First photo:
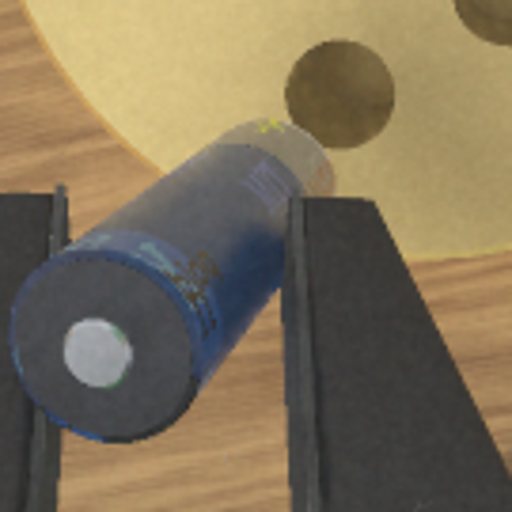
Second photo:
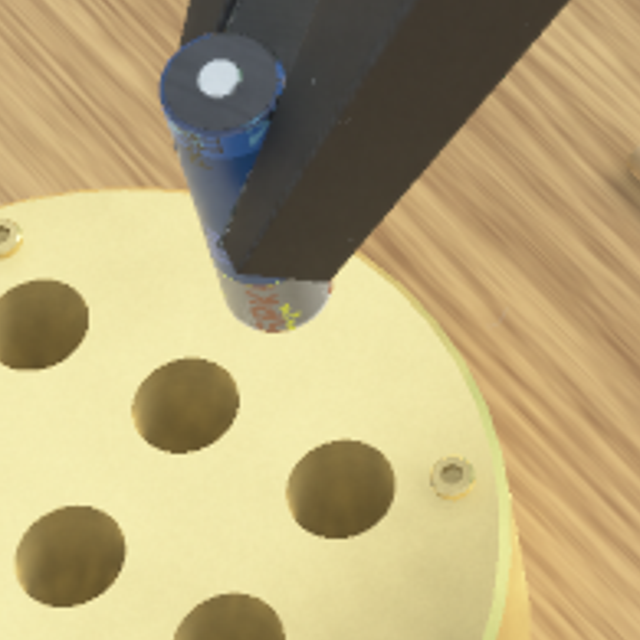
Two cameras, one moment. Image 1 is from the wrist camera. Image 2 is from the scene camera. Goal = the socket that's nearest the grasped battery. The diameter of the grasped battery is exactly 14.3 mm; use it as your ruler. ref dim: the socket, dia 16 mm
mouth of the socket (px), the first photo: (339, 95)
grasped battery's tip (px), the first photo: (268, 186)
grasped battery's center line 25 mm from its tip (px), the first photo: (202, 251)
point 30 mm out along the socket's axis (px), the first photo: (308, 134)
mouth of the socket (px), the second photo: (340, 488)
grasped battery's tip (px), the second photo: (278, 284)
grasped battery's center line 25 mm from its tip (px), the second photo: (251, 189)
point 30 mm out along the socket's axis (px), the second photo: (311, 391)
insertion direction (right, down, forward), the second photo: [0.03, 0.58, 0.81]
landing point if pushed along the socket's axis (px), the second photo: (339, 487)
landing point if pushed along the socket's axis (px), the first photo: (341, 94)

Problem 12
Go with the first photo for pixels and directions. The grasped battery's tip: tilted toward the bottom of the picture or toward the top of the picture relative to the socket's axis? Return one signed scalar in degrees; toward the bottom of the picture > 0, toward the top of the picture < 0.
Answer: 0

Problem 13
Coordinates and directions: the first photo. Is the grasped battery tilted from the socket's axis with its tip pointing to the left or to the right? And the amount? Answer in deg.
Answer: right, 3°
